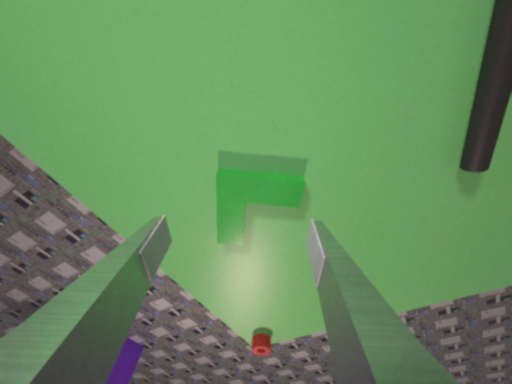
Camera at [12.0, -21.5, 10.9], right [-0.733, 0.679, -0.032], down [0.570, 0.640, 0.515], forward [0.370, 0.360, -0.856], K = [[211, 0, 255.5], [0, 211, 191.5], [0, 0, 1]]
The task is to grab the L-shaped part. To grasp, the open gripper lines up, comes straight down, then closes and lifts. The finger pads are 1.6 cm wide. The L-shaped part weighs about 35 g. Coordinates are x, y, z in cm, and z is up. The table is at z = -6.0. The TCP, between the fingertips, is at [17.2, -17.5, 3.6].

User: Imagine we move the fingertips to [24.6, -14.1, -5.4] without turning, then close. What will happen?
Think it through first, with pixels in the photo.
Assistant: Open fingertips: [187, 226] and [250, 228]
Their height above the table: 0.6 cm
Way in: clear.
The fingers overlap it by 0.5 cm from their tips.
Width at the pads: 3.0 cm
Once gripped, the pads press on it head-on.
Weight: about 35 g
Center of mass: [247, 202], 3.5 cm horizontally from the middle of where it's gripped
The pads can hold that.
Answer: It's held firmly, and lifts cleanly.

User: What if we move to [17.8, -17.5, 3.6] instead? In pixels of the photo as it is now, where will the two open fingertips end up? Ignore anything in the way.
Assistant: [160, 236] and [296, 239]

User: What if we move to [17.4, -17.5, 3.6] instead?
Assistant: [166, 231] and [304, 234]

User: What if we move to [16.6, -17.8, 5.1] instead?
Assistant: [153, 243] and [322, 248]

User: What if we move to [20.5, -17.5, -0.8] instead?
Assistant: [164, 210] and [256, 213]

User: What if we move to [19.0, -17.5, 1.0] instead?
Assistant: [167, 216] and [274, 218]

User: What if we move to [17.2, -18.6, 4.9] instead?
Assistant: [130, 233] and [296, 237]
